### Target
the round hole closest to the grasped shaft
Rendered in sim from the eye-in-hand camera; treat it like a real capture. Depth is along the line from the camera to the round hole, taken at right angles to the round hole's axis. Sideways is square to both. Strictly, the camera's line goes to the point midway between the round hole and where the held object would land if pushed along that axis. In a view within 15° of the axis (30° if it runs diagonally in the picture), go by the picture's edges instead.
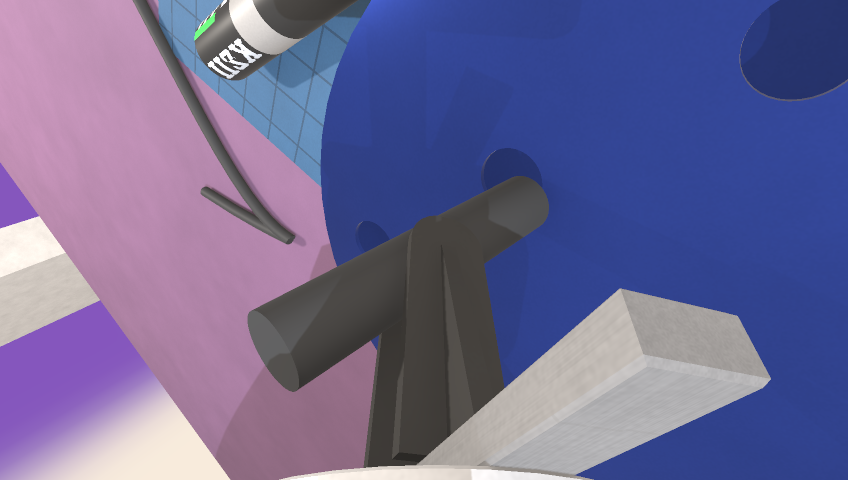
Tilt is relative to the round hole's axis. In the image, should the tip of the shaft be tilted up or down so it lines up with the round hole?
up
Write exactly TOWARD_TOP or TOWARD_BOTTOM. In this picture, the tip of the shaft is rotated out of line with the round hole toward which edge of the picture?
TOWARD_BOTTOM
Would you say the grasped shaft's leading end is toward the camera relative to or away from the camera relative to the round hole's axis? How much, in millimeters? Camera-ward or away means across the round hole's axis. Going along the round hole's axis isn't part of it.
toward, 0.5 mm
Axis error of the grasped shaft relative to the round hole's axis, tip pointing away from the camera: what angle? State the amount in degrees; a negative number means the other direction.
-5.4
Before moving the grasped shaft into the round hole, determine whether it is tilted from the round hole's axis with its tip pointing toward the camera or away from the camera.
toward
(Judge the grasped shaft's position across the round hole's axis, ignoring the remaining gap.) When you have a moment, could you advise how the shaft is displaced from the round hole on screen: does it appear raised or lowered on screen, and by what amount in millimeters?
Lowered, 6.9 mm
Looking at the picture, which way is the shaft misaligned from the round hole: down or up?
Down
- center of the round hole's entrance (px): x=510, y=181
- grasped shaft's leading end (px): x=523, y=203
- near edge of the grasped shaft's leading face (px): x=542, y=188
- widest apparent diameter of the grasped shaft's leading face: 56 px
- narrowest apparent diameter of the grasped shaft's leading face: 45 px
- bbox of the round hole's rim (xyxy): [481, 148, 542, 212]
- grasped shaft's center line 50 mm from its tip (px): x=387, y=283
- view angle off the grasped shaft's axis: 38.2 degrees
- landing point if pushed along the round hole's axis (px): x=527, y=200
